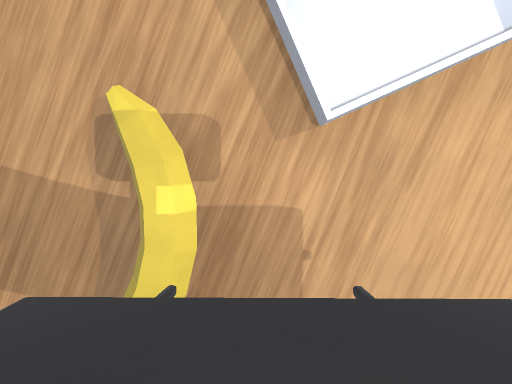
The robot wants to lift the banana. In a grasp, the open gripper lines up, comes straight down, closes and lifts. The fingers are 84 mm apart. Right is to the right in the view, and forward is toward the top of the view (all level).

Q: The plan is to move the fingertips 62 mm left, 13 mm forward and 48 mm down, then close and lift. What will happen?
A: It's held firmly, and lifts cleanly.

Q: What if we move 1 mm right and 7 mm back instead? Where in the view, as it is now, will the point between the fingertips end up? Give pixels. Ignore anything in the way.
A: (265, 305)
